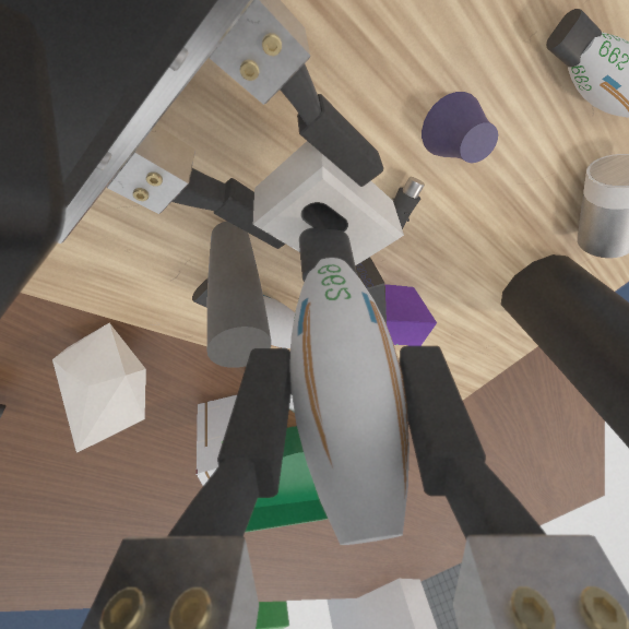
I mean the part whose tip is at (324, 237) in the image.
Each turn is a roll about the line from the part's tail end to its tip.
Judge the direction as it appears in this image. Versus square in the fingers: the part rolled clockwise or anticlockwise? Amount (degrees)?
clockwise, 17°
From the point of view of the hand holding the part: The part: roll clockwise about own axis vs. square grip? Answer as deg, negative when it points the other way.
17
